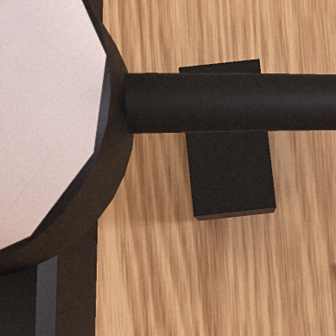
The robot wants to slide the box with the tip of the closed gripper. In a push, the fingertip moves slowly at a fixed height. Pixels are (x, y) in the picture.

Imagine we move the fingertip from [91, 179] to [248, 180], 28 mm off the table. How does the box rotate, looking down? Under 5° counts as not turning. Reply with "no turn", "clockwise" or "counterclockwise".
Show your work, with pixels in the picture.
In the picture, it goes mostly right.
The center of mass is at [228, 142].
The push's line passes below the center of mass.
Pushing right, below the center of mass, turns it counterclockwise.
Answer: counterclockwise
